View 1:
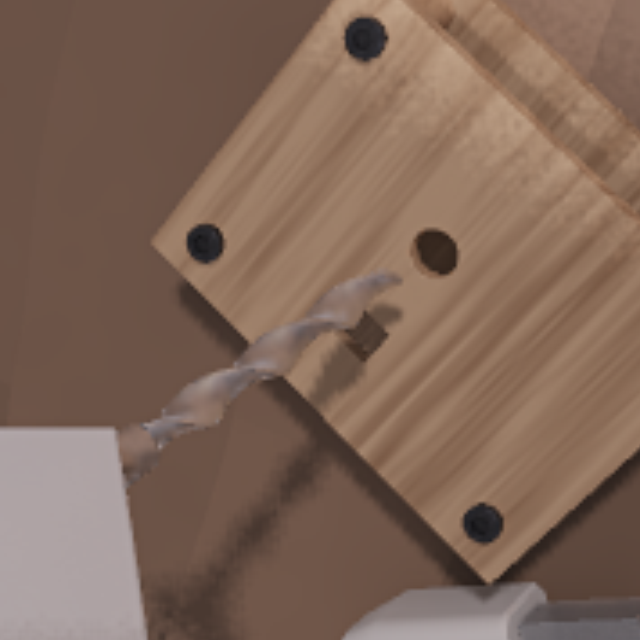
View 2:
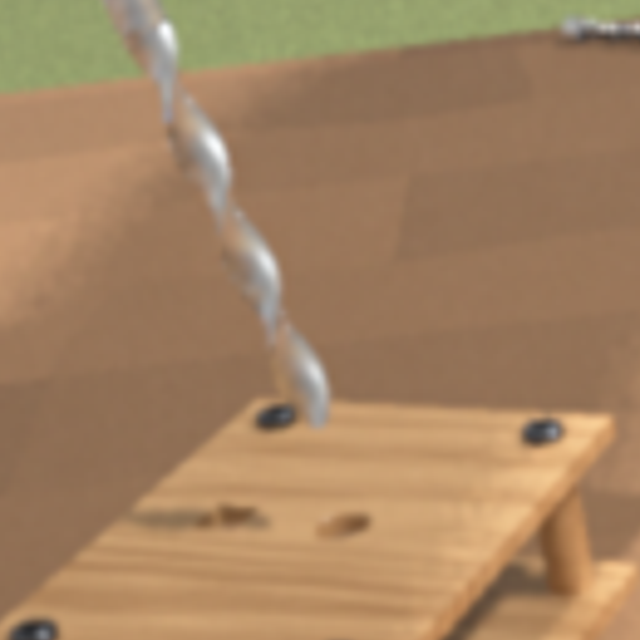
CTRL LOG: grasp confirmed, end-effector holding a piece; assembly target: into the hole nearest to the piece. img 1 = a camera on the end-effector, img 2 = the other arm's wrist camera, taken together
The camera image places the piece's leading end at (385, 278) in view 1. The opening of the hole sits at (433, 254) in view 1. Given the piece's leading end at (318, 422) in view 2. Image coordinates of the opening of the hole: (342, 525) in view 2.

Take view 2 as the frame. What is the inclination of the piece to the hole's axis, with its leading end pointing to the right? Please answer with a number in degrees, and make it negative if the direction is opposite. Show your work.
Leading end at (318, 422)
30 mm back along its center line: (188, 129)
If it were straight, that would be at (248, 125)
The difference has a component of 59.5 px to the left
At about 11.29 px/mm, that's 59.5 / 11.29 = 5.3 mm
Its rear end leans asin(5.3 / 30) = 10° that way, so its leading end points to the right
=> 10

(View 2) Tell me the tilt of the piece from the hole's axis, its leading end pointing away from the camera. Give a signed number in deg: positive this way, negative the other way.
-9
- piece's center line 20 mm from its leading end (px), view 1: (270, 357)
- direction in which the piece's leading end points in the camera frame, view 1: [0.67, -0.45, 0.59]
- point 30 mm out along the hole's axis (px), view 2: (274, 242)
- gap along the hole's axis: 11.0 mm
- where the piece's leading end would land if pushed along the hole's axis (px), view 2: (342, 521)
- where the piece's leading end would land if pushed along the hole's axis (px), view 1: (426, 252)
